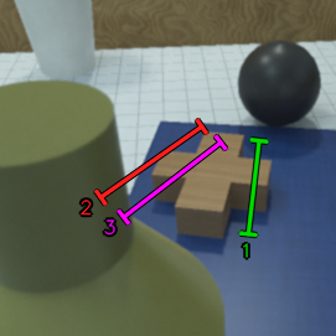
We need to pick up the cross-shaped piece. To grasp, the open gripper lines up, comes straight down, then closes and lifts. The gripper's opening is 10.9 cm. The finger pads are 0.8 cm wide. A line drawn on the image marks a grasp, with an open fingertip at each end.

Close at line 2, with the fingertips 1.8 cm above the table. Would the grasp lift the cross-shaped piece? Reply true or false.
false
